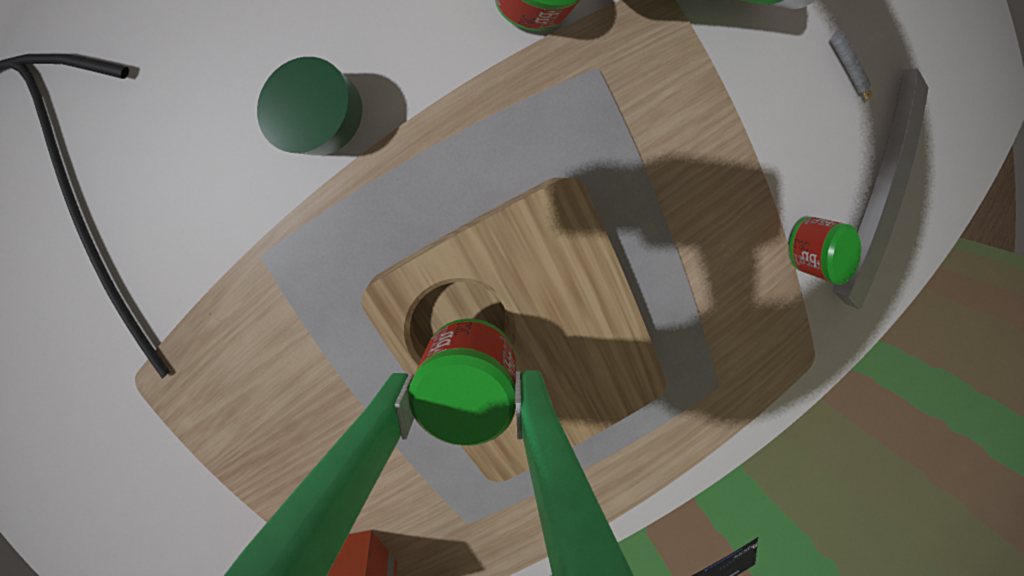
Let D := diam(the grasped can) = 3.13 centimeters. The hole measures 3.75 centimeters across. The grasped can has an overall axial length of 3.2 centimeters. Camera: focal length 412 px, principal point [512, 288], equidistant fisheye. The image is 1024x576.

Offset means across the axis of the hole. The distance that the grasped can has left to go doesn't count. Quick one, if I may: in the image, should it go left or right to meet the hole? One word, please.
left

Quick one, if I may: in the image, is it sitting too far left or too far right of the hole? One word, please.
right

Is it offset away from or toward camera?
Away

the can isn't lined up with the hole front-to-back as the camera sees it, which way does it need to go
forward, toward the camera

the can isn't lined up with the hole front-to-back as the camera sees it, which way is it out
back, away from the camera

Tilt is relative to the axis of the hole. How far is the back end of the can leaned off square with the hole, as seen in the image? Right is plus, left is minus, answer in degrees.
-9°

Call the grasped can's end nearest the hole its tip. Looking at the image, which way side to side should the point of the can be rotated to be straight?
Left

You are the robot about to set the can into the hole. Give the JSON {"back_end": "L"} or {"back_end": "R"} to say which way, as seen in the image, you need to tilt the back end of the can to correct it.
{"back_end": "R"}
